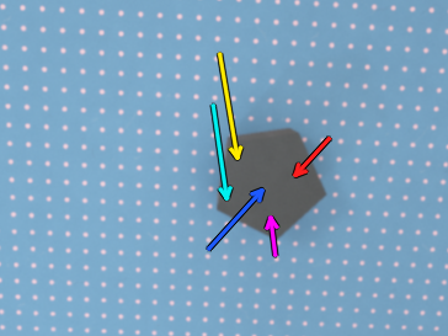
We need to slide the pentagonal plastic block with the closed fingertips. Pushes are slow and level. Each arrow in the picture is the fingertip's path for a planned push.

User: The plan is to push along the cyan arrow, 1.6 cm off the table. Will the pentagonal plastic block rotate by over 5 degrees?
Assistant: Yes

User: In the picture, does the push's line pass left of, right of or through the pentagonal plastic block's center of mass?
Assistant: Left of it

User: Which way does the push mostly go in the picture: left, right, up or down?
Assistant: down

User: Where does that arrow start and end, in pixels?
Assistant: From (213, 105) to (226, 198)
